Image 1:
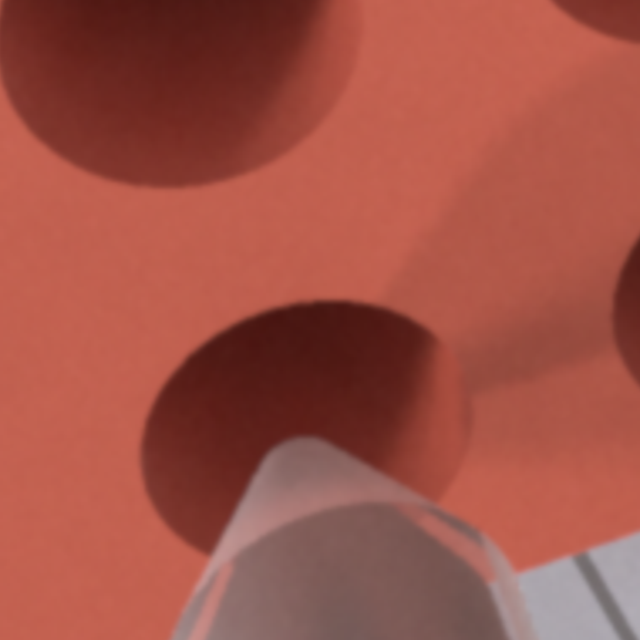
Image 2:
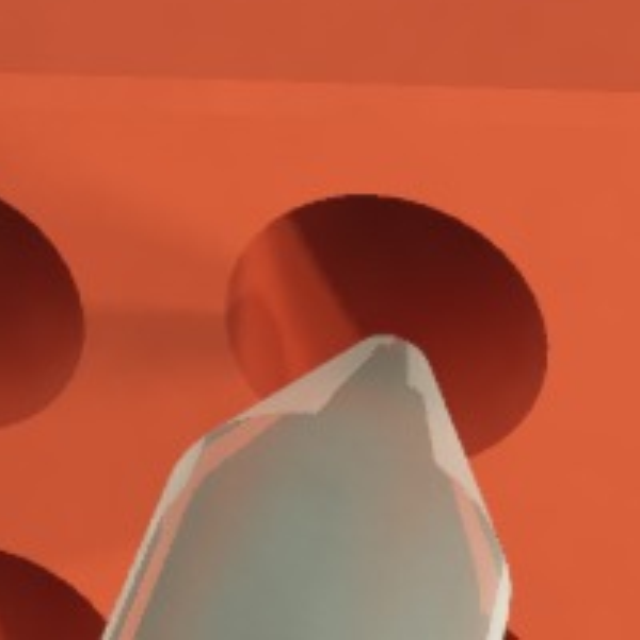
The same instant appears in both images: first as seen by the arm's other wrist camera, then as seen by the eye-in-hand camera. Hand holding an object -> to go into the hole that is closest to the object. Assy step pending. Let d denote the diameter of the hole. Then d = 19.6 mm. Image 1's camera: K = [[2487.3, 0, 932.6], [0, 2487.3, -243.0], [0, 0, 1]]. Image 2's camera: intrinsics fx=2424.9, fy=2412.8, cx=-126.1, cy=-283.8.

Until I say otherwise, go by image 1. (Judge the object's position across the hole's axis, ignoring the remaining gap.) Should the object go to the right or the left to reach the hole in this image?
The right

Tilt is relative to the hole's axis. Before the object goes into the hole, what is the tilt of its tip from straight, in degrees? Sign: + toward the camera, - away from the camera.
-2°

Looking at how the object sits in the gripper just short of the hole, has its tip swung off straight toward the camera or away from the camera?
Its tip has swung 2° away from the camera.

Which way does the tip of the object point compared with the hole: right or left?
Left
